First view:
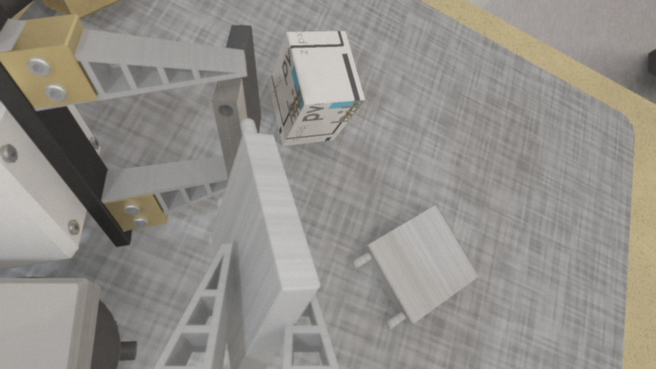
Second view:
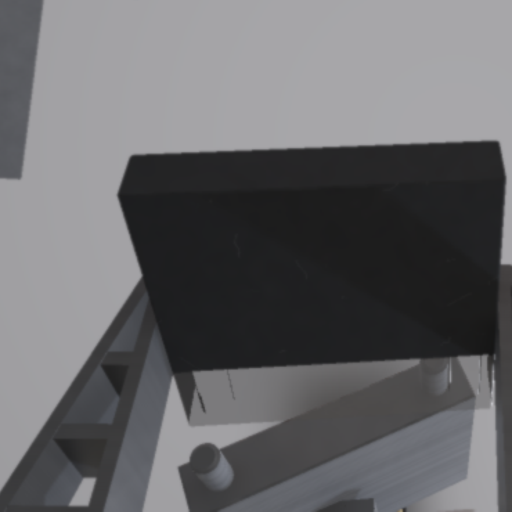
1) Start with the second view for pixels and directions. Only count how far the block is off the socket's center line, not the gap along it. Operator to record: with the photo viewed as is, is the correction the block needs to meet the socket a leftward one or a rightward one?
Rightward
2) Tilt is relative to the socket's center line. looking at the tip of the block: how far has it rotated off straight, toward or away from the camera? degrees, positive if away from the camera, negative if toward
-15°
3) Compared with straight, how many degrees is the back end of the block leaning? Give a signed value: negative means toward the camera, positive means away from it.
+15°
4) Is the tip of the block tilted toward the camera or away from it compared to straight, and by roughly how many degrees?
Toward the camera, 15°
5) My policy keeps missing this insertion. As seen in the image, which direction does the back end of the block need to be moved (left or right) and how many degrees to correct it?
Left, 3 degrees
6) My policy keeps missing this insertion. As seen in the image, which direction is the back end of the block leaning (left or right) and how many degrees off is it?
Right, 3 degrees
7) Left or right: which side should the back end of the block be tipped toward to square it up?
Left
